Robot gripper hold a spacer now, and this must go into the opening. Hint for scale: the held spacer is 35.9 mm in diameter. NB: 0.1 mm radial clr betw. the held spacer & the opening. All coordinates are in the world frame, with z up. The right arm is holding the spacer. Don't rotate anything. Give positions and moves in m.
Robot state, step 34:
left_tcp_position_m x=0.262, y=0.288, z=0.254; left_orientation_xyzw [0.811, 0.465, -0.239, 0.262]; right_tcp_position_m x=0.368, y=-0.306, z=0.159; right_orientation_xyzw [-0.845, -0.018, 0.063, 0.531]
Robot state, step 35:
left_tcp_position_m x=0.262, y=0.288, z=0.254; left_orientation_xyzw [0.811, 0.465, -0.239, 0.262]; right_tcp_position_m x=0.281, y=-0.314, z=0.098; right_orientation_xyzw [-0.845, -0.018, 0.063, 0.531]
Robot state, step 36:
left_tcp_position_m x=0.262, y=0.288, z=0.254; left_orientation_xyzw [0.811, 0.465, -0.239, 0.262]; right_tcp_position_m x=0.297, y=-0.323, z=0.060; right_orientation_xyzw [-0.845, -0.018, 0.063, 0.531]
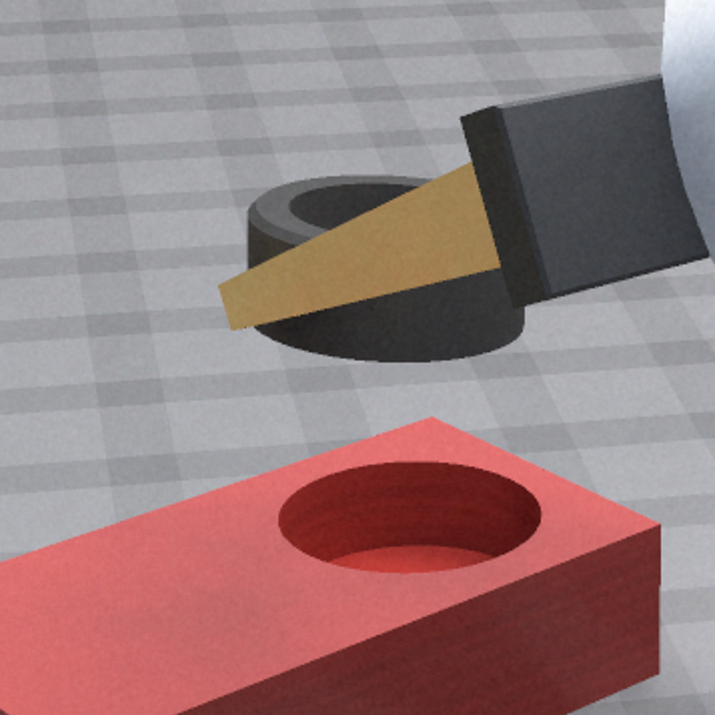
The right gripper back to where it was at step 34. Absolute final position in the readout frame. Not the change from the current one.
x=0.368, y=-0.306, z=0.159
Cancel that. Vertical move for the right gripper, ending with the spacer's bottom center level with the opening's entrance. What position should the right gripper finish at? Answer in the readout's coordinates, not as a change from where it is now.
x=0.297, y=-0.323, z=0.028
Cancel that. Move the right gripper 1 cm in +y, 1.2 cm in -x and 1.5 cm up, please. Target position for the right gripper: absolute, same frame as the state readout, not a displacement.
x=0.285, y=-0.313, z=0.075
